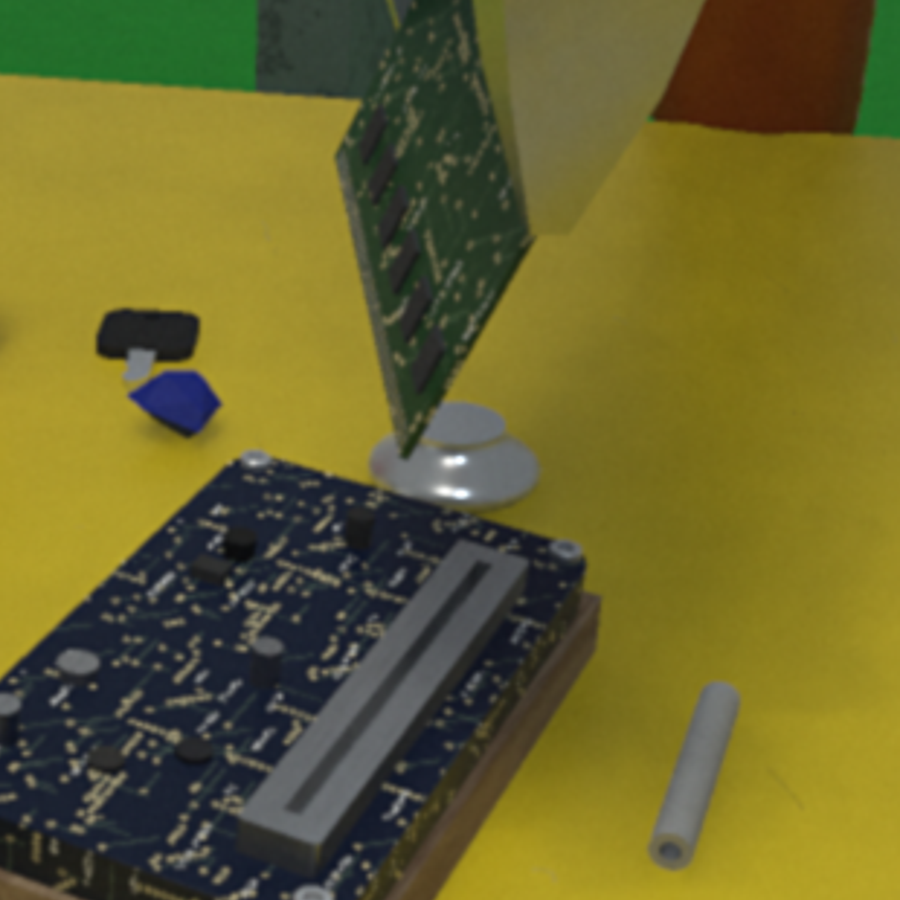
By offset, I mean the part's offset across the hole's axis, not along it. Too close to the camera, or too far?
Too far.
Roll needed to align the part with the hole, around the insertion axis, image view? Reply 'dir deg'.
cw 32
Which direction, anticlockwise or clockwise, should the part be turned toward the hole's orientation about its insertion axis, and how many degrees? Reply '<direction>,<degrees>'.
clockwise,32
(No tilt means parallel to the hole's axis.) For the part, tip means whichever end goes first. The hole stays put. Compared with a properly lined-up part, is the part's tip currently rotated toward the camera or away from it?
The tip is rotated 6° away from the camera.
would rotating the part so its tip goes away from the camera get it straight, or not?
no
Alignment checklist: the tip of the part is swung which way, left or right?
left
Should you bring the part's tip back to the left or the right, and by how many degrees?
The right, 19°
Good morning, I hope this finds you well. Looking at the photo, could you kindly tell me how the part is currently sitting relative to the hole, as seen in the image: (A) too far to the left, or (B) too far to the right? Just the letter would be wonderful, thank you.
A
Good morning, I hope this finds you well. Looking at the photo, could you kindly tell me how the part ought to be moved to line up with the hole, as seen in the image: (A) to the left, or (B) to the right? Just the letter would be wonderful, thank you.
B
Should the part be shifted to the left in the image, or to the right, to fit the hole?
It should be shifted to the right.
